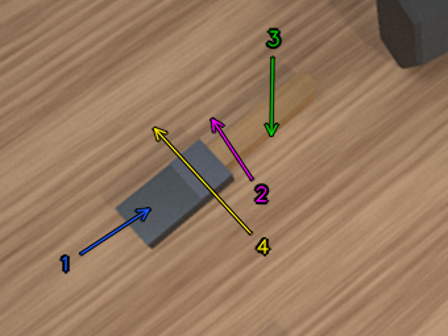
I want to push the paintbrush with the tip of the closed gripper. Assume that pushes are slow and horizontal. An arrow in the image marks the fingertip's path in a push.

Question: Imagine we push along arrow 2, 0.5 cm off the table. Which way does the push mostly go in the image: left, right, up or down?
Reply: up

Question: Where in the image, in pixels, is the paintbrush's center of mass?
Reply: (215, 161)

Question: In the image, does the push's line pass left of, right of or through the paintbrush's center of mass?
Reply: Right of it

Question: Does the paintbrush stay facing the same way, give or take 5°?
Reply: No
